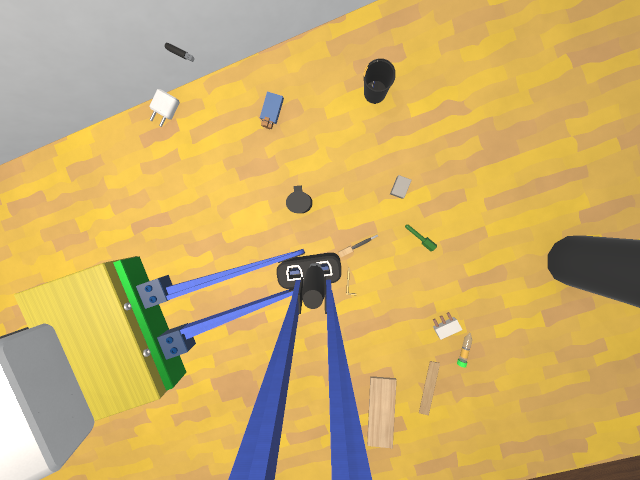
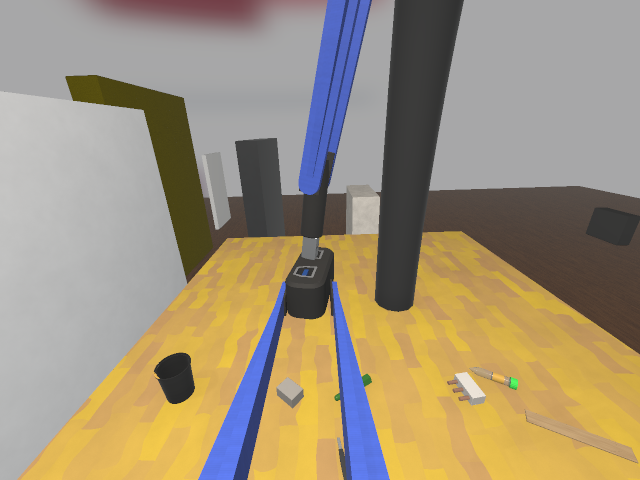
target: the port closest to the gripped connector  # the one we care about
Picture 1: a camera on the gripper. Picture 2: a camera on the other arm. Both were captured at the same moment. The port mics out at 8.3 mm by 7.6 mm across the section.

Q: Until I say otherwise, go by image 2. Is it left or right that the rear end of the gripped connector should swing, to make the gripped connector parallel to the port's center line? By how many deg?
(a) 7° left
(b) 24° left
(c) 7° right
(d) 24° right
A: a

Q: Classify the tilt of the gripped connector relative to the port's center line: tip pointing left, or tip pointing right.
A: left
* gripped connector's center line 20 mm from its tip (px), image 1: x=314, y=278
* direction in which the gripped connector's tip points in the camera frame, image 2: [-0.10, 0.94, 0.34]
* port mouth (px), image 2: x=313, y=254
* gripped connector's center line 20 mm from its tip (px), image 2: x=312, y=219

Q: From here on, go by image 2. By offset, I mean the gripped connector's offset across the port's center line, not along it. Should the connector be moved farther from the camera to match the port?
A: Yes

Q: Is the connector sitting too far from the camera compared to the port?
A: No
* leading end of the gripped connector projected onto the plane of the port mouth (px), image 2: x=309, y=258
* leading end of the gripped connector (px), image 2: x=309, y=256
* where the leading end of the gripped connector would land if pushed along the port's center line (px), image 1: x=315, y=268

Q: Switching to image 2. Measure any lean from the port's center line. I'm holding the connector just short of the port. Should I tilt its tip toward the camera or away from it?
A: Away from the camera.
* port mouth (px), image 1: x=323, y=268
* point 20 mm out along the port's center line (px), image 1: x=320, y=275
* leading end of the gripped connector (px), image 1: x=315, y=268

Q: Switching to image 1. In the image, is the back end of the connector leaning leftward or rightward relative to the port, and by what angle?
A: Rightward, 4°
